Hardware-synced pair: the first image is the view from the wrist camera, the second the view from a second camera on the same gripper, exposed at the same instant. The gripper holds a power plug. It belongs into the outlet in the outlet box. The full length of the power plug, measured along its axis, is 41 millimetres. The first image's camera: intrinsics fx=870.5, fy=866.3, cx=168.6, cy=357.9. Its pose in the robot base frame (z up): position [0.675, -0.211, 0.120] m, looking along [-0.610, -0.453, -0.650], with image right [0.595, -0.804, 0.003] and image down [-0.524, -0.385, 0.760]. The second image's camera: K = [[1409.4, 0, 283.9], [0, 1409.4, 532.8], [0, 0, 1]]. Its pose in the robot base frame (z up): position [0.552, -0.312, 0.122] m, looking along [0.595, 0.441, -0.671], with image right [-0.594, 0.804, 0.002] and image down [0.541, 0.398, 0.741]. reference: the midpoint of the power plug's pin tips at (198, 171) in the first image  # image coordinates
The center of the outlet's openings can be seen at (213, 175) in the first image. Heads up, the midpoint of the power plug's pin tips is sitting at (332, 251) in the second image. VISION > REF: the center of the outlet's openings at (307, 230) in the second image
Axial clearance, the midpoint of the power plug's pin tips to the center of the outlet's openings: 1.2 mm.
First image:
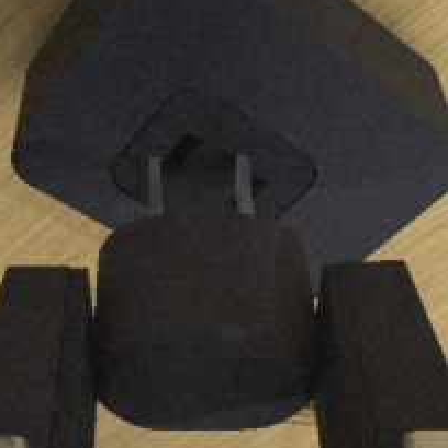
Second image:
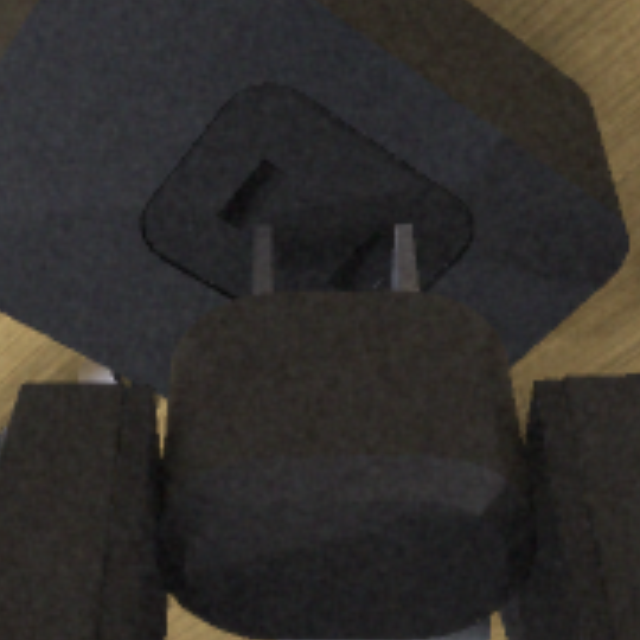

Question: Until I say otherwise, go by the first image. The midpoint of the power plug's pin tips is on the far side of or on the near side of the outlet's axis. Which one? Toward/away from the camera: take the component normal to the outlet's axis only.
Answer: near side
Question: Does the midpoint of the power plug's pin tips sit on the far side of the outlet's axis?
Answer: no
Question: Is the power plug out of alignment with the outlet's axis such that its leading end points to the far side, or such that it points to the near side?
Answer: near side
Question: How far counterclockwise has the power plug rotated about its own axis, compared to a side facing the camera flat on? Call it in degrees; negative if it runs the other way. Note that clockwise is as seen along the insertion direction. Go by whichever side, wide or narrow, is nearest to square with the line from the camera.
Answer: -2
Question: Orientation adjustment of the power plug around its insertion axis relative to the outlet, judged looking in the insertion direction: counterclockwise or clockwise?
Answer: clockwise
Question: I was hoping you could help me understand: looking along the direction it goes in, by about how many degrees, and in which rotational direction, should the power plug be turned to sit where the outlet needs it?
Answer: 37° clockwise
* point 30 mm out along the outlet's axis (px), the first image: (222, 320)
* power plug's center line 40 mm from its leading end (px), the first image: (207, 389)
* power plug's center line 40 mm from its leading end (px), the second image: (346, 565)
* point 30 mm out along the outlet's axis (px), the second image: (312, 459)
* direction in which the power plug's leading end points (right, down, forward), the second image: [0.00, -0.71, 0.70]
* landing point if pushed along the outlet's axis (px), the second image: (332, 243)
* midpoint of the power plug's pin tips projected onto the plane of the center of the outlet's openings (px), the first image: (198, 166)
